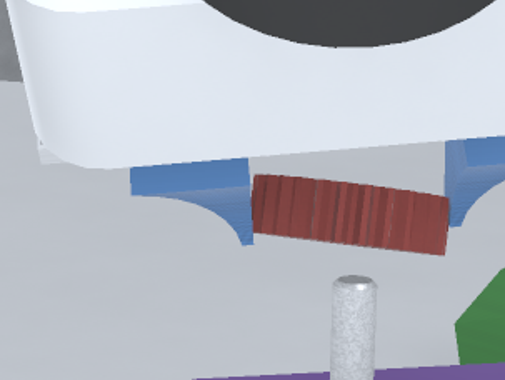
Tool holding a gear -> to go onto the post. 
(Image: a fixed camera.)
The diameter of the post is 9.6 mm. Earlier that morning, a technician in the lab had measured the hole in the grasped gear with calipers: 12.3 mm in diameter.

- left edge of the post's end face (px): (337, 279)
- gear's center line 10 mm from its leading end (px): (351, 198)

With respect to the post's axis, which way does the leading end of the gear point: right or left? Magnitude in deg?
left, 5°
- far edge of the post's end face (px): (355, 275)
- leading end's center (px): (346, 243)
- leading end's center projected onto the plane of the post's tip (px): (345, 274)
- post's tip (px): (355, 279)
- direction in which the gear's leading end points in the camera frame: [-0.12, 0.99, -0.01]

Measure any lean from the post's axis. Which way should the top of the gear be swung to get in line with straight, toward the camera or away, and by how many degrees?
Toward the camera, 14°

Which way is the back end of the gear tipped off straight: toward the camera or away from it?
The back end is tipped away from the camera.
